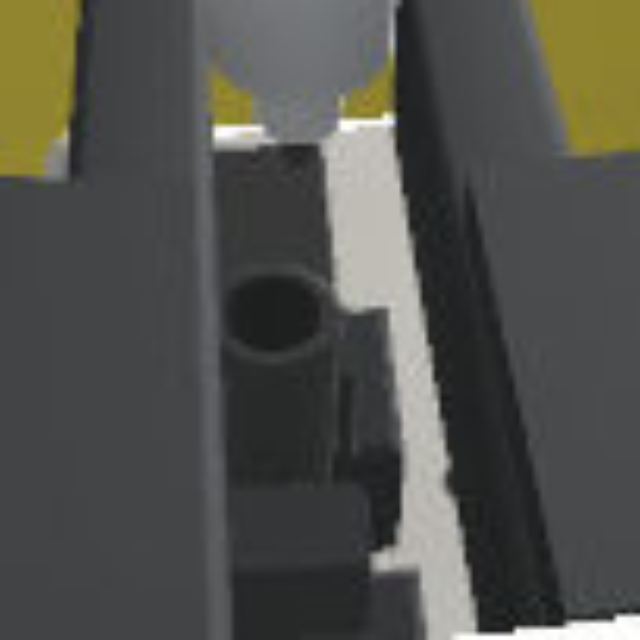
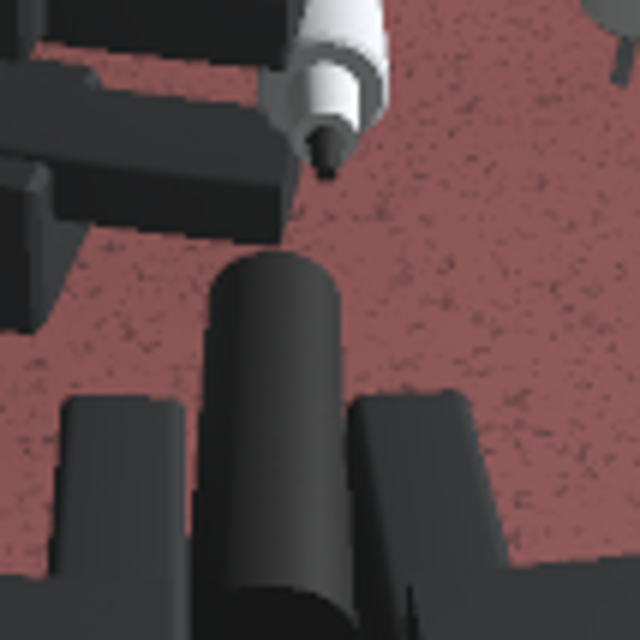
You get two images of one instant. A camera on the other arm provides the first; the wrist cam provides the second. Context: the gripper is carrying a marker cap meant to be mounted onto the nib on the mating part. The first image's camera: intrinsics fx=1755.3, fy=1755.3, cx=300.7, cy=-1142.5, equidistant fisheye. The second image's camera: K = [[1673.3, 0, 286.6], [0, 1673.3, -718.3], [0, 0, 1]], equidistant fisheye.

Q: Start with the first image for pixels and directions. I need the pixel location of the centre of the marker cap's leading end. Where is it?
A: [272, 313]
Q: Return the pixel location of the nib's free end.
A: [297, 157]
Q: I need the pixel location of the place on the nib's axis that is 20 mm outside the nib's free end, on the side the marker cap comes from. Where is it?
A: [293, 293]
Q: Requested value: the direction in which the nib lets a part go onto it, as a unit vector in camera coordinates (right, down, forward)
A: [0.01, -0.98, -0.19]
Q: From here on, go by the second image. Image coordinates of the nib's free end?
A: [326, 173]
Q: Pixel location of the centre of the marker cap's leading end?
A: [273, 298]
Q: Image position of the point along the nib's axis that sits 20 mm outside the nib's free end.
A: [331, 311]
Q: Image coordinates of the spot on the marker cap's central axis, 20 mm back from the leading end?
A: [271, 464]
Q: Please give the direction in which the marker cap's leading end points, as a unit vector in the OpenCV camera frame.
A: [0.00, -0.05, 1.00]
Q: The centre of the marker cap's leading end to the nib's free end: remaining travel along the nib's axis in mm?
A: 16.0 mm
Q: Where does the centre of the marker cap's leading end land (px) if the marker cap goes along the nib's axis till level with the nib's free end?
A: [274, 190]
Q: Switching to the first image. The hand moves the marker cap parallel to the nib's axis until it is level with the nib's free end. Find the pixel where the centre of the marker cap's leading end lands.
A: [273, 204]
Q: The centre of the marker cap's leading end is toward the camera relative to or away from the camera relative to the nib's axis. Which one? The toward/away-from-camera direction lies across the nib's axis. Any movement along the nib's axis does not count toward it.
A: toward
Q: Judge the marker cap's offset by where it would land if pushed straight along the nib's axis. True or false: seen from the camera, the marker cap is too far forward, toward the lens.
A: True
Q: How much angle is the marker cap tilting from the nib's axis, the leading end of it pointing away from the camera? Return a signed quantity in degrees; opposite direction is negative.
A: 0
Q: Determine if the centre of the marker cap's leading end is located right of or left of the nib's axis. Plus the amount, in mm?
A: 1.6 mm left
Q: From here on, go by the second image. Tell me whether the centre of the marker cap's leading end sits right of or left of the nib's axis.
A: left
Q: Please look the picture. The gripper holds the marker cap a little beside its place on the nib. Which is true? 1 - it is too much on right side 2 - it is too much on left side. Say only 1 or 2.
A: 2
